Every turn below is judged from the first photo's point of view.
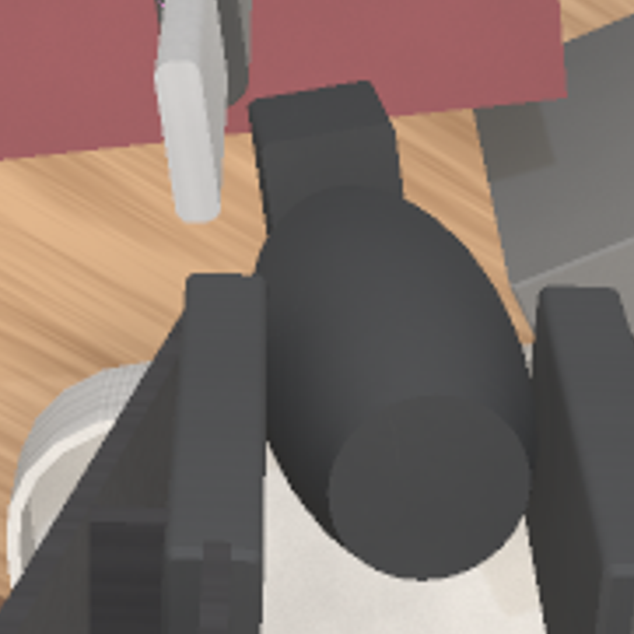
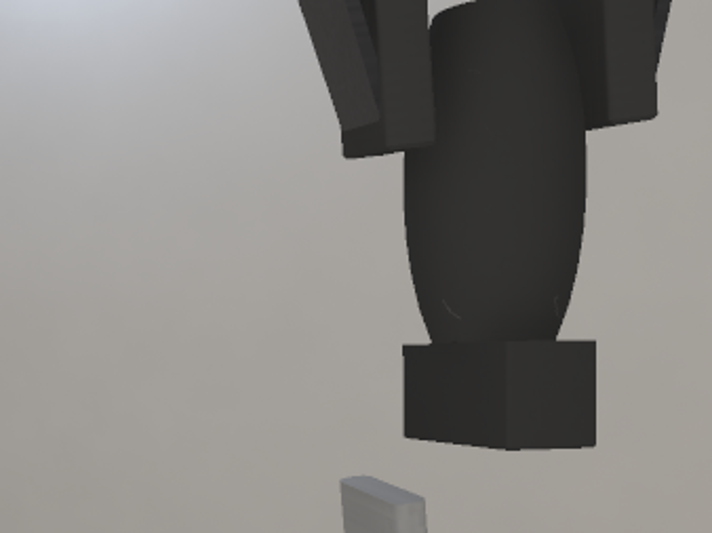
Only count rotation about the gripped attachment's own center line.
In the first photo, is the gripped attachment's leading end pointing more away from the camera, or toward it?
away

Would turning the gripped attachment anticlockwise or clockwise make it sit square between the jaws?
clockwise
